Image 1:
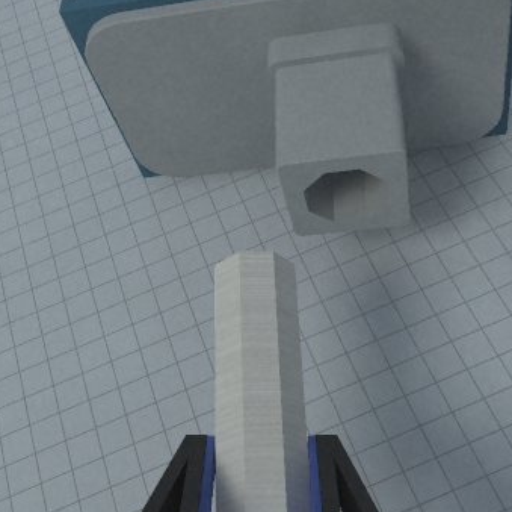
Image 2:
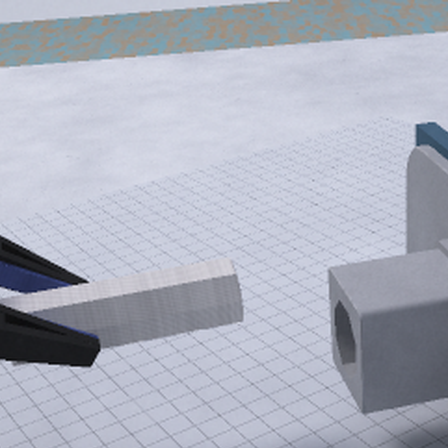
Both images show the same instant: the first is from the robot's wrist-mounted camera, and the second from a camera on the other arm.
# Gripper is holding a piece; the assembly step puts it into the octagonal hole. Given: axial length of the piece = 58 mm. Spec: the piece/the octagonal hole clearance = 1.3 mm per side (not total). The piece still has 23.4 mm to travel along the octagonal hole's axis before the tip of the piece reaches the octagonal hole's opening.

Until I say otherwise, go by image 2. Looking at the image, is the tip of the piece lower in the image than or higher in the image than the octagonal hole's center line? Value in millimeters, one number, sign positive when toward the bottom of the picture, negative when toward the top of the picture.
-17.2
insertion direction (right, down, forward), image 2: [0.97, -0.20, 0.17]
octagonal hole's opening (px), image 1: (346, 196)
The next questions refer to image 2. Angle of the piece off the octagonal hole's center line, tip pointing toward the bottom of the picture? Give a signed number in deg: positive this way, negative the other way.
-1
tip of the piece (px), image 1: (254, 271)
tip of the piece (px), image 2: (235, 290)
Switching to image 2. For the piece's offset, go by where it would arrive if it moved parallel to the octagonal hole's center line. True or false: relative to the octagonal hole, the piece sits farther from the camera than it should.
True
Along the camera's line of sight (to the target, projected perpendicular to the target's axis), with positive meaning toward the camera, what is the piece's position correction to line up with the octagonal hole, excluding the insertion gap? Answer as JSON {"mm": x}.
{"mm": 13.1}
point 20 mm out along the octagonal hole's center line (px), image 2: (267, 354)
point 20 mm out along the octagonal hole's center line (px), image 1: (351, 270)
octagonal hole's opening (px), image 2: (345, 340)
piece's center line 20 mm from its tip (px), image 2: (159, 304)
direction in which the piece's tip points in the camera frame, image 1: [-0.04, -0.83, 0.55]
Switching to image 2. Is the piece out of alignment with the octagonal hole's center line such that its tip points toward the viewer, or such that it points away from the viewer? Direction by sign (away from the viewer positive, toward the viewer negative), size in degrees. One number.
2
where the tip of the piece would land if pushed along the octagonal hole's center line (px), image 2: (322, 275)
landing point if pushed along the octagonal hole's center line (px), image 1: (255, 183)
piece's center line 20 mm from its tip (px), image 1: (257, 358)
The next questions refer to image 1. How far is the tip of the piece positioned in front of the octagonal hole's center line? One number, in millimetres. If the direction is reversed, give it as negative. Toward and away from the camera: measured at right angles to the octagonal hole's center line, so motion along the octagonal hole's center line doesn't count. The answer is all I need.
6.1
